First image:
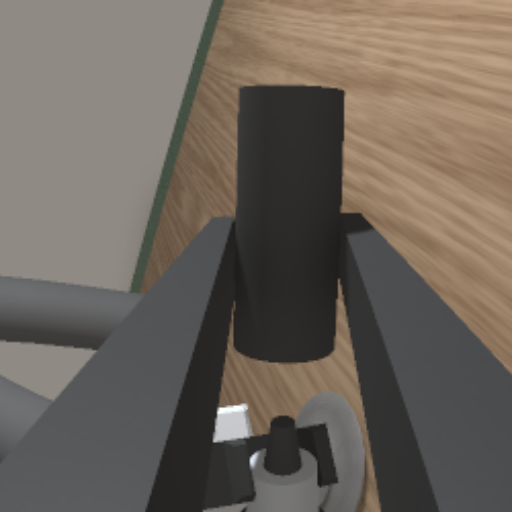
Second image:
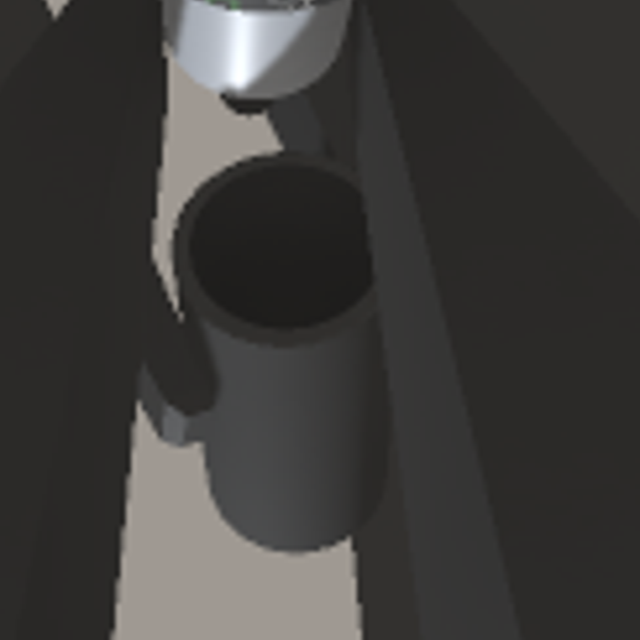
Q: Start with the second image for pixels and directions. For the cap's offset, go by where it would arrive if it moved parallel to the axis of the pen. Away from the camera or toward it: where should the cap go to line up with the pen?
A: Away from it
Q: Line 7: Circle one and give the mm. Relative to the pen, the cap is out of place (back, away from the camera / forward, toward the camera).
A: Forward, toward the camera, 8.0 mm
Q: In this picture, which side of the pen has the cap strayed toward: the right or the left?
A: It has strayed toward the right.
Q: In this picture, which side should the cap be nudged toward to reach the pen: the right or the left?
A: It should be nudged toward the left.
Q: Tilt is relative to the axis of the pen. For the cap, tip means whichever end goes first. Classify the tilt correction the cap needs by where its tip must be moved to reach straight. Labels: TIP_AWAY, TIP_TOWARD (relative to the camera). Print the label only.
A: TIP_TOWARD
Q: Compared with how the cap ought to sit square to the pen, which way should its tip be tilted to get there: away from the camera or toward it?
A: Toward it
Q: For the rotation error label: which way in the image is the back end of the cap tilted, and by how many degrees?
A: Right, 5°
